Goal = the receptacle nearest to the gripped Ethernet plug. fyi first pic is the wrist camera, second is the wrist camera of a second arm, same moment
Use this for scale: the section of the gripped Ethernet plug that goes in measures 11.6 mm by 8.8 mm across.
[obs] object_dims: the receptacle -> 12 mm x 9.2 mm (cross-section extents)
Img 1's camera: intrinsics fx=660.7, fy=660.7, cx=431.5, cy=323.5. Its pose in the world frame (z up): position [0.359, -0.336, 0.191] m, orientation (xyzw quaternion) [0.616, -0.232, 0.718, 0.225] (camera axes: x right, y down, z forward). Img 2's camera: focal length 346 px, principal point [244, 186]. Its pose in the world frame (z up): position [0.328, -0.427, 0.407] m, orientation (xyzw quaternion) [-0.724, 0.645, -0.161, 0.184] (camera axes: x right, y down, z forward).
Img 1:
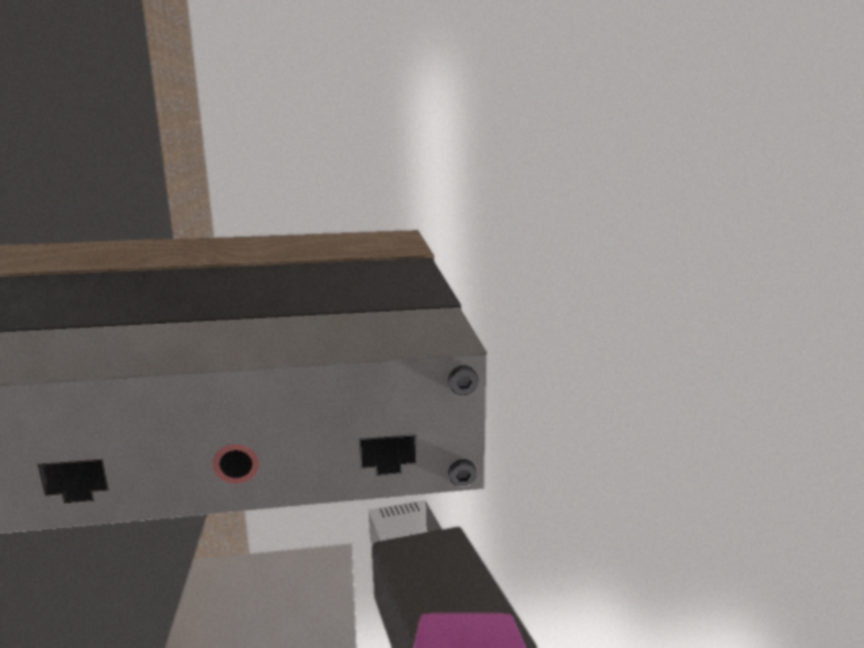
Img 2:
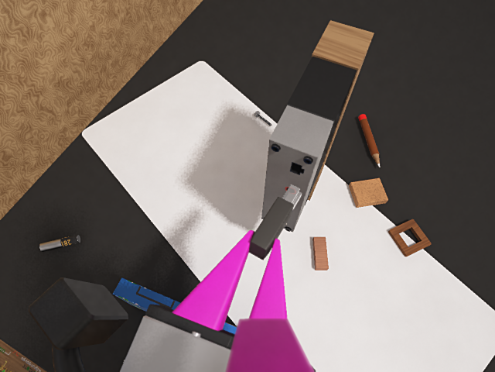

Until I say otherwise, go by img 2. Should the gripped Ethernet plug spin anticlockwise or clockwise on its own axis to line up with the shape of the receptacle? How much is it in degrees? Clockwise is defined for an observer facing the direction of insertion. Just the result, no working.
0 degrees
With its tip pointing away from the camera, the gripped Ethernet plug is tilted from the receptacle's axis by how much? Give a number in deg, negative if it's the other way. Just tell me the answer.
8
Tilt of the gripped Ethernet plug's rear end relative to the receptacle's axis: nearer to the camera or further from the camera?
Nearer
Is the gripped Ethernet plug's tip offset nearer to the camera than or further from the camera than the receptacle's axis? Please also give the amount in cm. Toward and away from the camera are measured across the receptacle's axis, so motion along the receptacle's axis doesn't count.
0.1 cm nearer
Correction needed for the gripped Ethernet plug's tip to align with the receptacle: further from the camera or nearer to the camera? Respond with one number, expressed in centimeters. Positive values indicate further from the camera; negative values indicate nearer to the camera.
0.1
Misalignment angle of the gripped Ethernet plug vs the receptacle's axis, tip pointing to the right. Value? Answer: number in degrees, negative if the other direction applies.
6
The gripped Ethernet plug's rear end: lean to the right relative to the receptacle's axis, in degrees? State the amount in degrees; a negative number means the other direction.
-6
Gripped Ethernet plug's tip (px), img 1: [397, 519]
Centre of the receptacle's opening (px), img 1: [388, 451]
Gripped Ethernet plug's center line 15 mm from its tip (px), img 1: [417, 561]
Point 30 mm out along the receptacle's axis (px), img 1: [402, 537]
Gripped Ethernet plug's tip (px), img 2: [294, 191]
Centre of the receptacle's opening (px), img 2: [295, 168]
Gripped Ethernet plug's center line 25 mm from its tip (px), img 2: [277, 218]
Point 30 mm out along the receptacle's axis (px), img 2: [279, 203]
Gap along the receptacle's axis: 1.7 cm
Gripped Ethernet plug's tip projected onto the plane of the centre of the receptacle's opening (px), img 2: [303, 171]
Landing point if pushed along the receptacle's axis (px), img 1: [390, 472]
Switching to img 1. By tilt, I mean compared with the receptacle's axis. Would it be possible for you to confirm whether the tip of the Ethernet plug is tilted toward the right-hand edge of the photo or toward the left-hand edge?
It is tilted toward the left-hand edge.
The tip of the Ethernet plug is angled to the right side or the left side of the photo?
It is angled to the left side.
